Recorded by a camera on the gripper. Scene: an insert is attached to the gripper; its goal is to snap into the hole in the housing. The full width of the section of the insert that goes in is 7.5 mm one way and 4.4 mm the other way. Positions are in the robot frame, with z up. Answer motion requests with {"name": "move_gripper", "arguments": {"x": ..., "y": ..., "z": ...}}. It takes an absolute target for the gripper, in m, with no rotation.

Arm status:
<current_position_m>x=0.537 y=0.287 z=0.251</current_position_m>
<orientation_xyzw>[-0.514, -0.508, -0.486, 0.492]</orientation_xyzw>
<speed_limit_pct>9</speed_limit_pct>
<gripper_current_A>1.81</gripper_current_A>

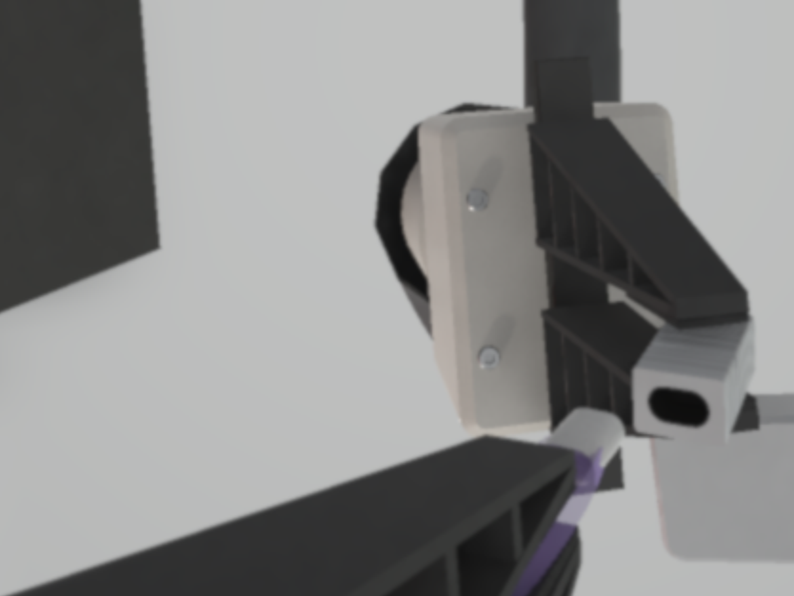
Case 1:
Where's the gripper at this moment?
x=0.537 y=0.287 z=0.251
